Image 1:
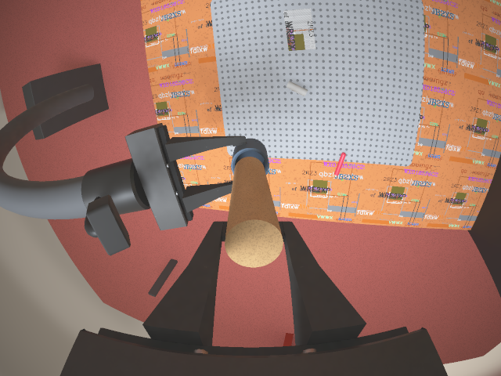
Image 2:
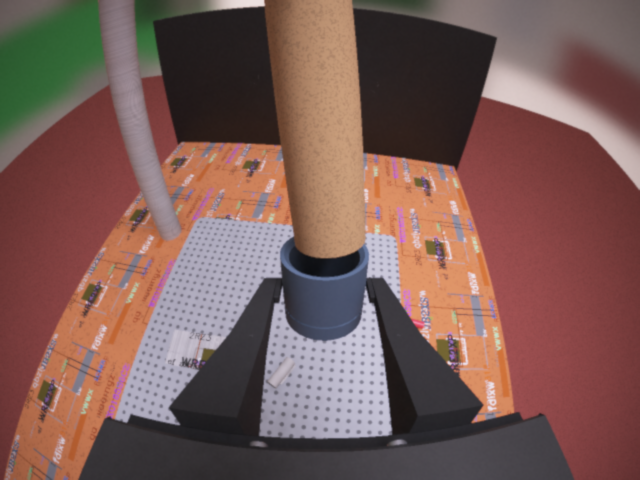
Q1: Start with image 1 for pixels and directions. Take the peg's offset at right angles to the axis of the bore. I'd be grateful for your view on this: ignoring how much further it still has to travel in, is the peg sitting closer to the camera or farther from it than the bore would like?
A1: farther
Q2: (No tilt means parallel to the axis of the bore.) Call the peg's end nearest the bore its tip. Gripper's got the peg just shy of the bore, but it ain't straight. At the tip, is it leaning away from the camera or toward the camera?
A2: Away
